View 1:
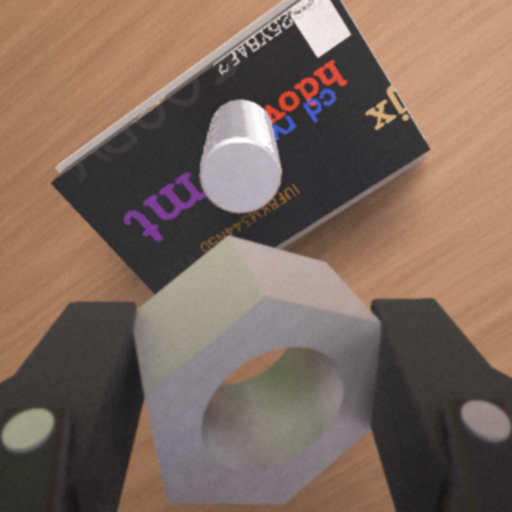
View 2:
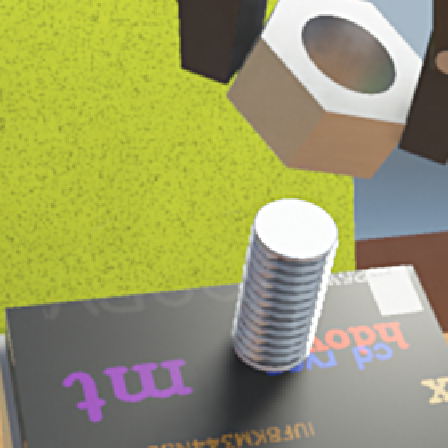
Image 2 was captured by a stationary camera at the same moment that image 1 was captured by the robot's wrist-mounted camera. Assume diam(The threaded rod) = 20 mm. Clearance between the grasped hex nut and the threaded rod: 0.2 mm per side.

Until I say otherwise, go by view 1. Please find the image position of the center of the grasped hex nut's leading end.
[239, 333]
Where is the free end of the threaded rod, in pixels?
[240, 177]
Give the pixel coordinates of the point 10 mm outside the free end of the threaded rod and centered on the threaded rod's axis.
[240, 194]
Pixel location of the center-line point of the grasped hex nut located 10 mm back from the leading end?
[258, 374]
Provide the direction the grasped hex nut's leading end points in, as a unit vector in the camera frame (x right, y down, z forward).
[-0.33, -0.32, 0.89]
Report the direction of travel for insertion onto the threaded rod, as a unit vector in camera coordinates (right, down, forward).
[-0.04, -0.35, 0.94]
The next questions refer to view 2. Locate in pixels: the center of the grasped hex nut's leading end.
[310, 111]
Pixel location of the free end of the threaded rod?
[296, 227]
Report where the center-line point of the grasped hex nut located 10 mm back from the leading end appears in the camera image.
[333, 78]
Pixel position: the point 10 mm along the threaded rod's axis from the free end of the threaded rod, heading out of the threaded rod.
[303, 196]
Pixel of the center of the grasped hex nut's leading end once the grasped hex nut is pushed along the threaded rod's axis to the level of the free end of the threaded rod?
[279, 257]
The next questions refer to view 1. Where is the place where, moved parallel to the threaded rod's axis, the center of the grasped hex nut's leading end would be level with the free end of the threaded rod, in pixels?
[240, 218]
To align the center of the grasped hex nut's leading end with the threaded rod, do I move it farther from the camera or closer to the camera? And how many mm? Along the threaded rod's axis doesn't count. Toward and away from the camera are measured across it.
11 mm closer
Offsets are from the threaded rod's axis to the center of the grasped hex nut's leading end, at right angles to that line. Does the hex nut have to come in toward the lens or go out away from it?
in
